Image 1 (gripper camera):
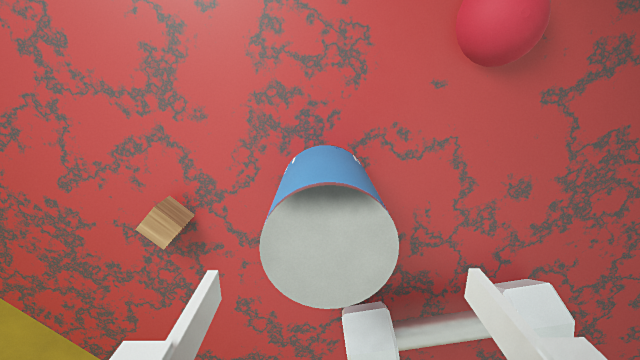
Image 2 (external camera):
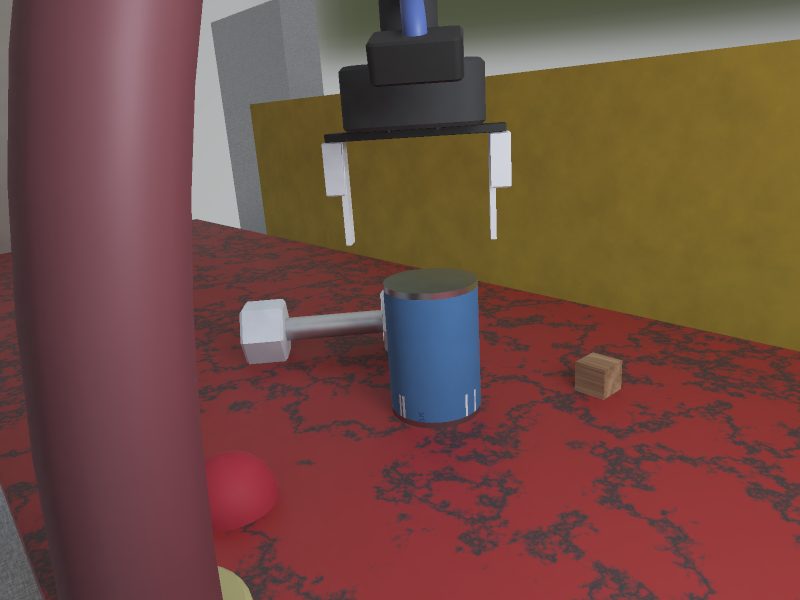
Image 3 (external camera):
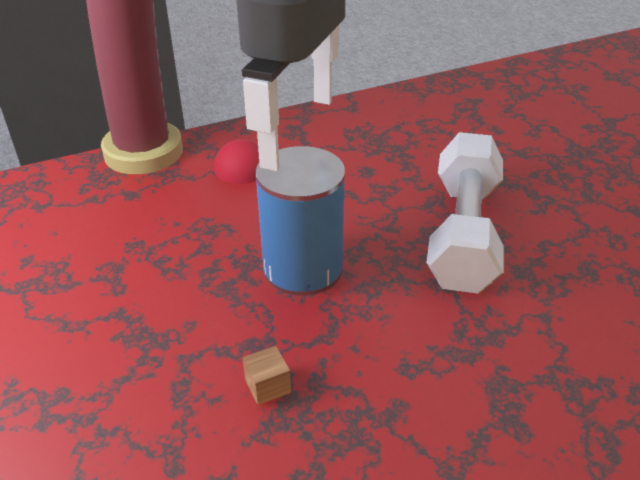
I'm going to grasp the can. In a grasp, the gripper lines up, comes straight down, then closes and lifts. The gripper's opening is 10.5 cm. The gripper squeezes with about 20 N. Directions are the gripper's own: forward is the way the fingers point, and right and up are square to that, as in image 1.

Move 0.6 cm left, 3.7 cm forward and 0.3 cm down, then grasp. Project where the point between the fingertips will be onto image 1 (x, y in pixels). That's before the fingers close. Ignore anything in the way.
[327, 246]

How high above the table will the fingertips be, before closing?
10.5 cm

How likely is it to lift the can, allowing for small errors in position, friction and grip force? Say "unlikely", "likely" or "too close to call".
likely
